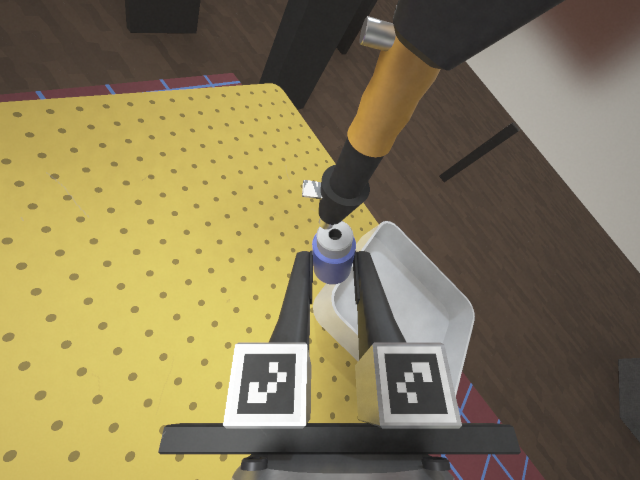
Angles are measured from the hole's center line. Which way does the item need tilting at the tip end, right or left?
Right
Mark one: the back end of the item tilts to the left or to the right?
right
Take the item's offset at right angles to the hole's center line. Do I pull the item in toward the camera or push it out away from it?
Push it out away from the camera, 8.6 mm.
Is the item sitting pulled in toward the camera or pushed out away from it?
Pulled in toward the camera, 8.6 mm.
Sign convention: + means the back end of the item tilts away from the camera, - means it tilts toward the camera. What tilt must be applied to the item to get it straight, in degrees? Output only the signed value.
+4.6
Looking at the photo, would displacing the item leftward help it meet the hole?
No
